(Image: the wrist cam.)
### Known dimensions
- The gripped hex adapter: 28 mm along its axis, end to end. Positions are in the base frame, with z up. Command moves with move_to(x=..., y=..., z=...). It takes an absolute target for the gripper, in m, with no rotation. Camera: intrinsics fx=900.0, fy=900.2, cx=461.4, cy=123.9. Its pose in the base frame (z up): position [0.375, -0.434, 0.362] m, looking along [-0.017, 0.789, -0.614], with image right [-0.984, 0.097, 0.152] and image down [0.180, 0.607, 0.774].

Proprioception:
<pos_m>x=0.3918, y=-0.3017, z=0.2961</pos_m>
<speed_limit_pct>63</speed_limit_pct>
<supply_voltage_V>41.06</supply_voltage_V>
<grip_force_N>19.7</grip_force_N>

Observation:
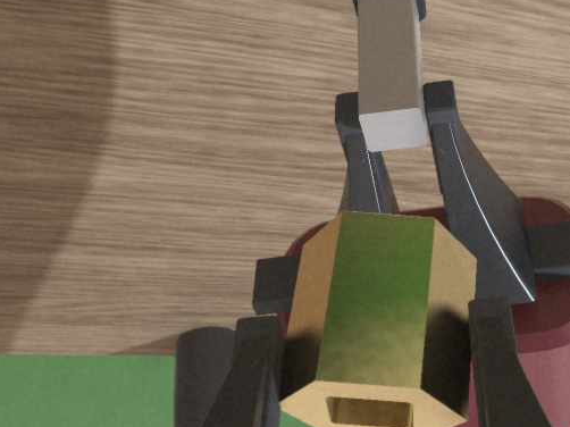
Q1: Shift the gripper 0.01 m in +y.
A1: move_to(x=0.3918, y=-0.2917, z=0.2961)

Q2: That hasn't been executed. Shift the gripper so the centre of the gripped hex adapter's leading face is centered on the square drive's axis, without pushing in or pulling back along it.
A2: move_to(x=0.3920, y=-0.2893, z=0.2963)
